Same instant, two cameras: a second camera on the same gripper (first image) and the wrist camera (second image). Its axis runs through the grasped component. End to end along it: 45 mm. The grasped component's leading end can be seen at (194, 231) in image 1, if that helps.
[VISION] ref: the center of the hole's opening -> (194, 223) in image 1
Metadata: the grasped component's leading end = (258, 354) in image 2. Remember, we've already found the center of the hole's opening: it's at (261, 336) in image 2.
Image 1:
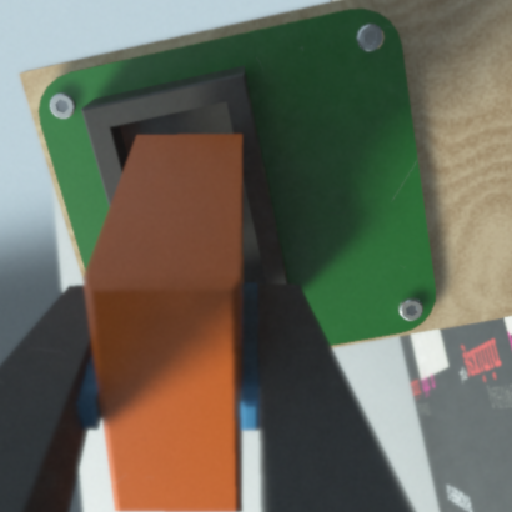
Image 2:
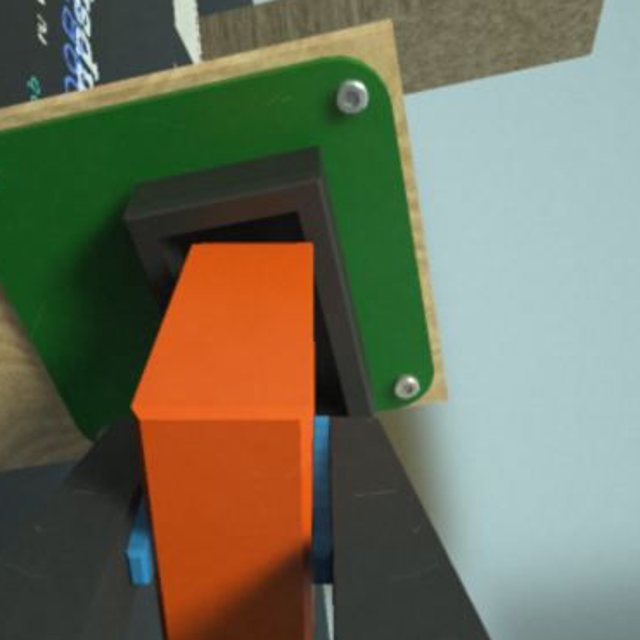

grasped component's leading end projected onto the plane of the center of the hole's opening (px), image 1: (196, 222)
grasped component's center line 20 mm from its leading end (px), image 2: (248, 427)
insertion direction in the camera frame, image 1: [0.03, -0.33, 0.94]
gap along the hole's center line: 5 mm
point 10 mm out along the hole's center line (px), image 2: (258, 376)
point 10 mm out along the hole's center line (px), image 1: (189, 242)
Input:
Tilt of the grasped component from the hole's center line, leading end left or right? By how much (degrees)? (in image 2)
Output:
1° right
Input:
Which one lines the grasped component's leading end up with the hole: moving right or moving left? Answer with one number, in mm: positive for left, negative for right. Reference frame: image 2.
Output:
0
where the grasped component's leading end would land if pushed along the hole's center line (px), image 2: (259, 336)
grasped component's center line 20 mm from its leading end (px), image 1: (185, 295)
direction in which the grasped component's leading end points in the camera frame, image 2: [0.02, -0.48, 0.88]
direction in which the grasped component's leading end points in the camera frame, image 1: [0.02, -0.48, 0.88]
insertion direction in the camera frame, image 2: [0.02, -0.61, 0.79]
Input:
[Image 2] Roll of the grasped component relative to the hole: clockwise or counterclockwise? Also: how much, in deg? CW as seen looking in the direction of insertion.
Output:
12° clockwise
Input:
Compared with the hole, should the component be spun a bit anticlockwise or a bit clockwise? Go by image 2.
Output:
anticlockwise
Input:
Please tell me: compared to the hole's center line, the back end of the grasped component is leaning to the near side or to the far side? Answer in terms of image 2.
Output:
near side
